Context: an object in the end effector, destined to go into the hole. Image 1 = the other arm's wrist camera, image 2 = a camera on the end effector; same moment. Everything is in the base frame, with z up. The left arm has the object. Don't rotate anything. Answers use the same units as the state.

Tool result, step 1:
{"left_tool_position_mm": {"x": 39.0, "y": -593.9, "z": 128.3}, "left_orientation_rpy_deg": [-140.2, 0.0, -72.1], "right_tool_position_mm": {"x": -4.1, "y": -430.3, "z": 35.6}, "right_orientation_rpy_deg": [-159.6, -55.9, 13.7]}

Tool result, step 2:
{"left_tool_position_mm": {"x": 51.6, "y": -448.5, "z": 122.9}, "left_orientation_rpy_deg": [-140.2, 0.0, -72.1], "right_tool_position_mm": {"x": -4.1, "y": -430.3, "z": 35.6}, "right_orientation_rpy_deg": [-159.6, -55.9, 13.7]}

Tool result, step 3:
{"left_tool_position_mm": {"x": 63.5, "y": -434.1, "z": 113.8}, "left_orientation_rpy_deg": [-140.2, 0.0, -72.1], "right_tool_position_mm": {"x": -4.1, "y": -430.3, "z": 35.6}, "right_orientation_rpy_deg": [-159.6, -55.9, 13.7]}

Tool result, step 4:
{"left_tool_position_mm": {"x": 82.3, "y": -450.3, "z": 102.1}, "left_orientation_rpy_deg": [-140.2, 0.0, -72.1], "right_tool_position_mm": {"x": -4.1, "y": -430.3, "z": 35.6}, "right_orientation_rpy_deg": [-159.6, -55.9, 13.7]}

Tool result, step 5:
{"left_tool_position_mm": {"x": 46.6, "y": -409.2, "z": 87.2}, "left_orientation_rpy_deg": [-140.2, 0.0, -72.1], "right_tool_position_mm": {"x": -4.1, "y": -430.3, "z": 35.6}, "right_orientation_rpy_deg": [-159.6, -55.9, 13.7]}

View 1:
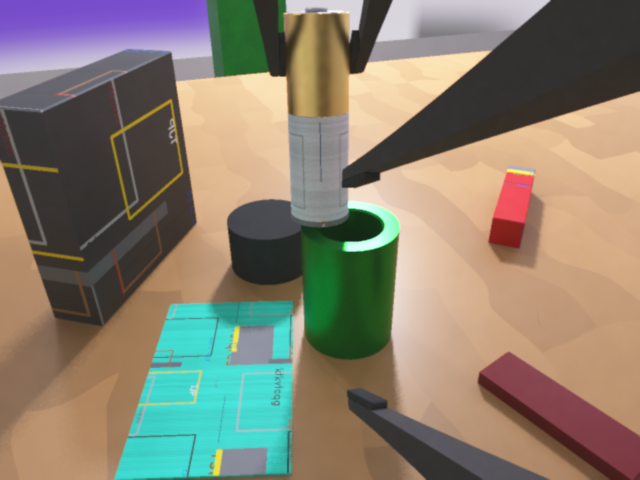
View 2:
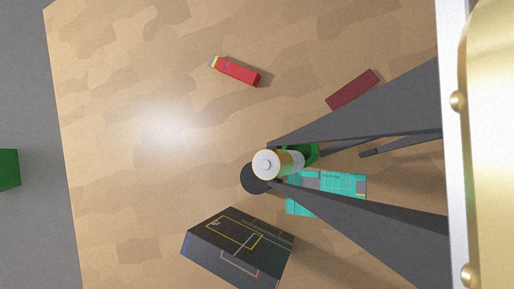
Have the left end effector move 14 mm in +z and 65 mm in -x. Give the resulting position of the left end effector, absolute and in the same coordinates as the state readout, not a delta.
{"x": -18.4, "y": -409.2, "z": 101.2}

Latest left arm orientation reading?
[-140.2, 0.0, -72.1]
